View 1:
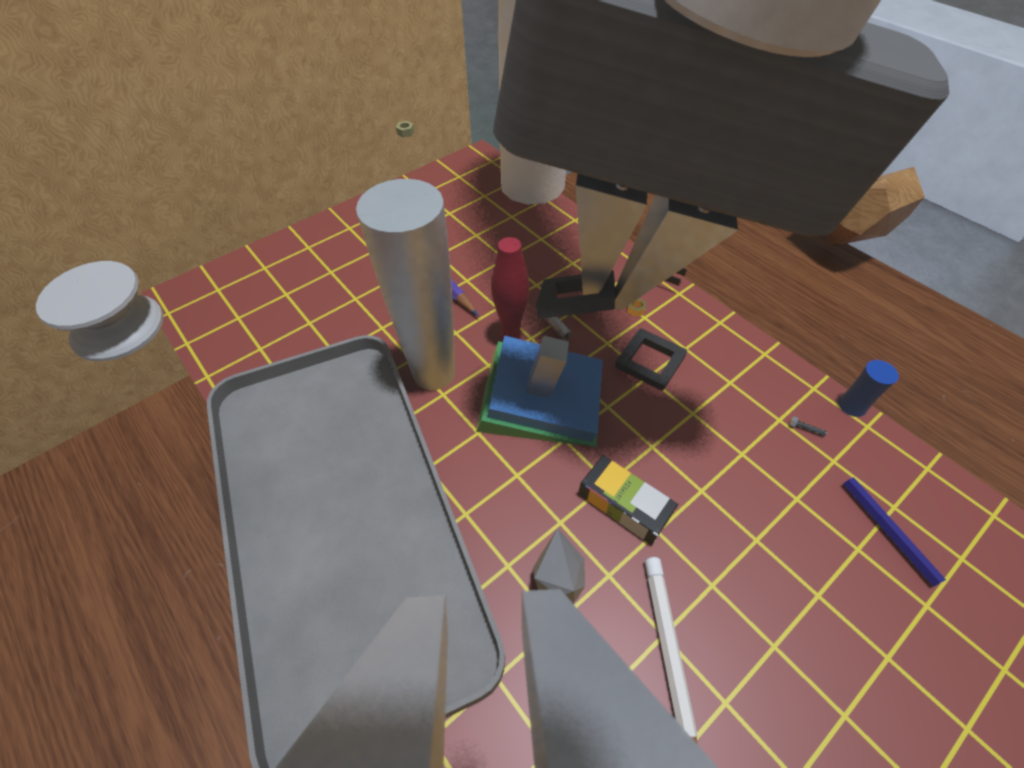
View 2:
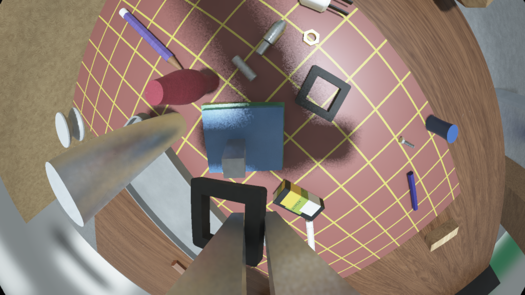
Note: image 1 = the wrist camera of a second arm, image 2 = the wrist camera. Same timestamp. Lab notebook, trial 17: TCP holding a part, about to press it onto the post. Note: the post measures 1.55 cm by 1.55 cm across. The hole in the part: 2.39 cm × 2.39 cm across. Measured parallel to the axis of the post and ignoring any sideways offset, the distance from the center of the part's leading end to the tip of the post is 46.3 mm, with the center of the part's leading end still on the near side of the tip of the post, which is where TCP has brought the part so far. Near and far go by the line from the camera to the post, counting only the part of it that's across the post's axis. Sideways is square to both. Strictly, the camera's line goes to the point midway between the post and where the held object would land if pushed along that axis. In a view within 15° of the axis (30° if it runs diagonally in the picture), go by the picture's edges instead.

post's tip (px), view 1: (555, 348)
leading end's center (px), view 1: (578, 299)
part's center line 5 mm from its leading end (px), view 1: (576, 290)
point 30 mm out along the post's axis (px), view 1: (569, 315)
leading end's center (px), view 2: (229, 218)
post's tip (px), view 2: (233, 168)
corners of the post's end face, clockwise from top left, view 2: (221, 159), (243, 158), (245, 177), (223, 178)
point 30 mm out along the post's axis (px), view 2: (229, 194)
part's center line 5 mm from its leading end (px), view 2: (223, 221)
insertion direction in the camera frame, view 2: [-0.07, -0.36, 0.93]
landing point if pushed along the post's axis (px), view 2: (234, 172)
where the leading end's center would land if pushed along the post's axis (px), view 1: (555, 353)
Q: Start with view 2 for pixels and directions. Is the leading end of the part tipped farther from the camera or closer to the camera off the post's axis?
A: farther
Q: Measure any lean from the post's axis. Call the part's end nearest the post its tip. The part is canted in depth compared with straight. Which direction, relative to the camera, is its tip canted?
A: Away from the camera
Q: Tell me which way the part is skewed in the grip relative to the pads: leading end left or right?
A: right
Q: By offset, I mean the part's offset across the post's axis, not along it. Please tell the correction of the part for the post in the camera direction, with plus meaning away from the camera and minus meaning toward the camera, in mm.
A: -3.1 mm
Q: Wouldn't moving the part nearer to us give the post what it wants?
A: Yes
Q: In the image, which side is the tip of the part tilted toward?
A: Right
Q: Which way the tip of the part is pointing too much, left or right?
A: It points too much to the right.
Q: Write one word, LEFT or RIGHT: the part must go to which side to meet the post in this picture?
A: LEFT
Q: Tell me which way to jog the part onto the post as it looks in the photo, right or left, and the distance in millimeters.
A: Left, 1.2 millimeters
